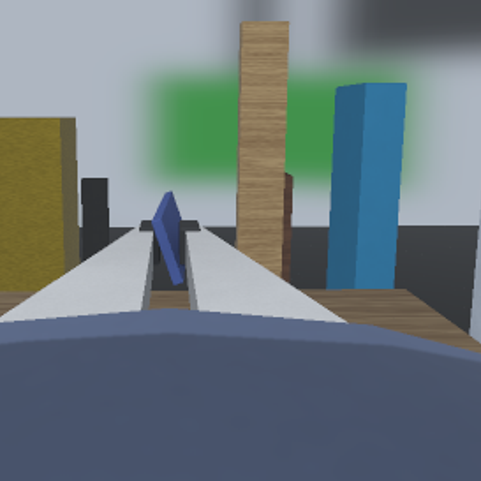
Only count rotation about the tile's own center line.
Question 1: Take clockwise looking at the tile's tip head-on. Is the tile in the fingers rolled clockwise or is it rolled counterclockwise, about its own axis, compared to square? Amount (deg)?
clockwise, 19.1°
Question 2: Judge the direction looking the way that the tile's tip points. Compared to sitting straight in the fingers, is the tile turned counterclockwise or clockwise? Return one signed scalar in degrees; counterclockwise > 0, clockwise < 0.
19.1
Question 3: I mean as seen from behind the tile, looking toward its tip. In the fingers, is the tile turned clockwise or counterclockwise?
counterclockwise
